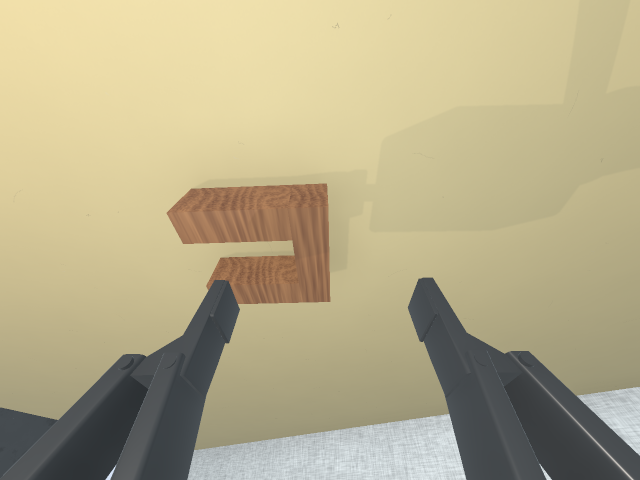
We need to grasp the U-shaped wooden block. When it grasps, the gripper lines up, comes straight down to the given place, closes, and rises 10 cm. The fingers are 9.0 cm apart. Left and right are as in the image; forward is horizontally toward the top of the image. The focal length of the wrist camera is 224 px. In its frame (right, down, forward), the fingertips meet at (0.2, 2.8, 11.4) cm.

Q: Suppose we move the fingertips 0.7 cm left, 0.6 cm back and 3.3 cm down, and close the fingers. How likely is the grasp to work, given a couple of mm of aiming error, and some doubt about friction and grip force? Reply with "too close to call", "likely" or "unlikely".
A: likely
